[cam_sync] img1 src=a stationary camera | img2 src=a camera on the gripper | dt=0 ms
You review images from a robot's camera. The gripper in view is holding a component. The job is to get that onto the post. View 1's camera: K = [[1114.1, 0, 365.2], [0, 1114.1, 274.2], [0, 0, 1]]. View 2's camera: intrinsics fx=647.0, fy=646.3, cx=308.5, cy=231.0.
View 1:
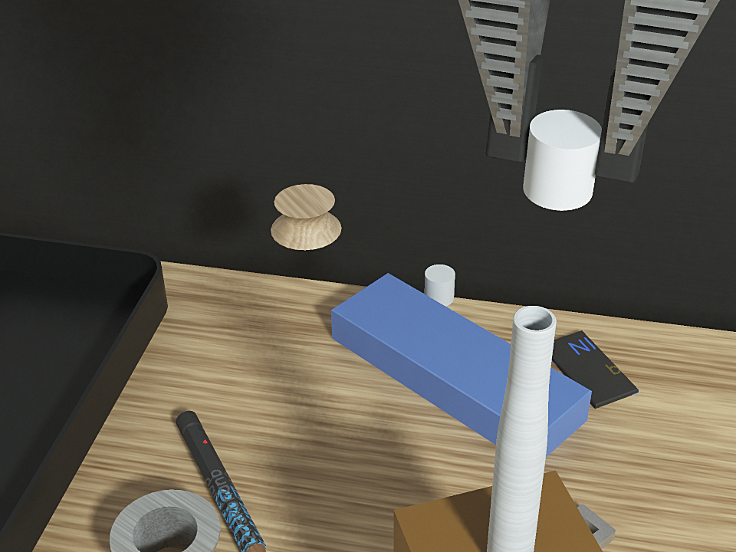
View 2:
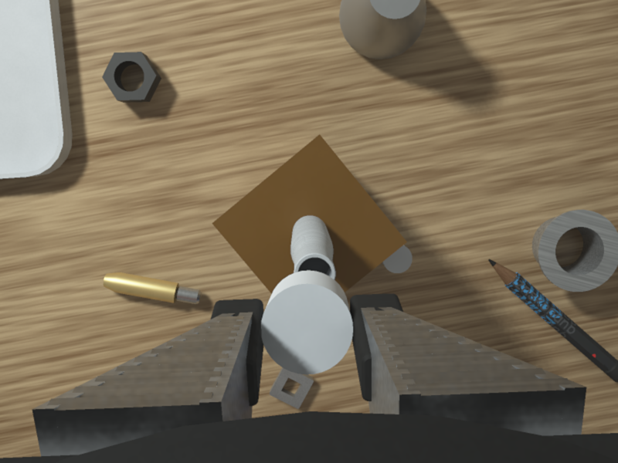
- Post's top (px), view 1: (534, 318)
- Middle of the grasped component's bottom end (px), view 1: (557, 190)
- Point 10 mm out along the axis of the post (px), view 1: (537, 289)
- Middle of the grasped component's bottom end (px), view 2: (308, 310)
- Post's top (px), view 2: (314, 274)
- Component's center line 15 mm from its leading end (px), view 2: (307, 326)
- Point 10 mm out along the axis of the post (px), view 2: (315, 281)
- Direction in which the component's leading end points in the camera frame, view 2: [0.02, -0.08, 1.00]
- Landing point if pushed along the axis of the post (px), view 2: (306, 275)
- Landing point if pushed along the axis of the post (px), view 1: (543, 320)

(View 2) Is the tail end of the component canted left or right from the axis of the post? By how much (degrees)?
Left, 2 deg

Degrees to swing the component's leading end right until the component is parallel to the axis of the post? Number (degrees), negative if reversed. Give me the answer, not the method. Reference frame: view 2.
-2

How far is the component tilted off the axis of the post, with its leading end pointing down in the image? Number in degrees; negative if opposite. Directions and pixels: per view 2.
2
